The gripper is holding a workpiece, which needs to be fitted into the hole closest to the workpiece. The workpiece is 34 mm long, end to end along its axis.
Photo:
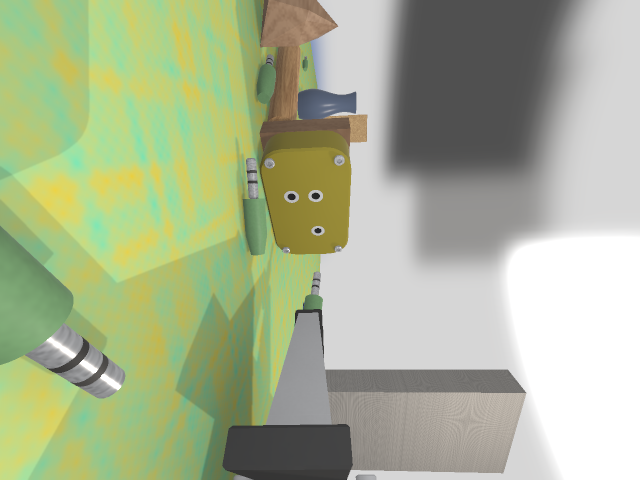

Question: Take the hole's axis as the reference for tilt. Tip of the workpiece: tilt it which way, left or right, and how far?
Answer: 5.7° to the left
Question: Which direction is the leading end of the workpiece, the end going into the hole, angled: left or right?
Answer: right
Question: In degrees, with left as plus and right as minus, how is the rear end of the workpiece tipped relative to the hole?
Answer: +5.7°
